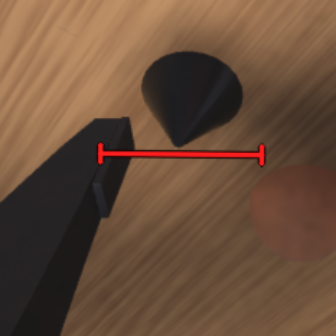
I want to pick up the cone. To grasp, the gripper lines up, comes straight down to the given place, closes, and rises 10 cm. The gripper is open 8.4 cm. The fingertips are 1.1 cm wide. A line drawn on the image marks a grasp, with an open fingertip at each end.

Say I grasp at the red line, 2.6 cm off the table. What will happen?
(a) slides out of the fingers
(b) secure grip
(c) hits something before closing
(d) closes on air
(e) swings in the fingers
d
